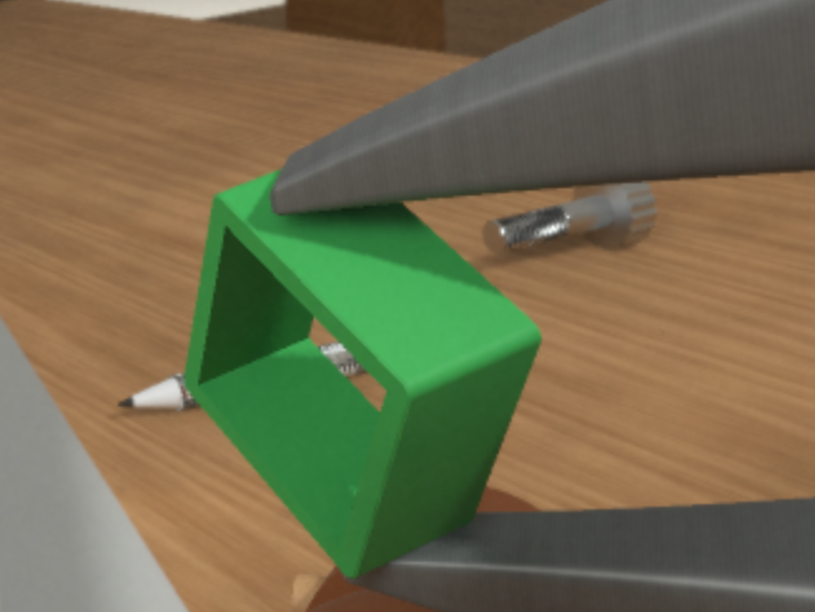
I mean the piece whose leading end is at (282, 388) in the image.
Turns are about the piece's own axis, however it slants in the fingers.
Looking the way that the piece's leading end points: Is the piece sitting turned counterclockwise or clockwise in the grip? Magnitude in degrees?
counterclockwise, 29°

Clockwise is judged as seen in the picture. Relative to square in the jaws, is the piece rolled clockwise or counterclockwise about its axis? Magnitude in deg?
clockwise, 29°
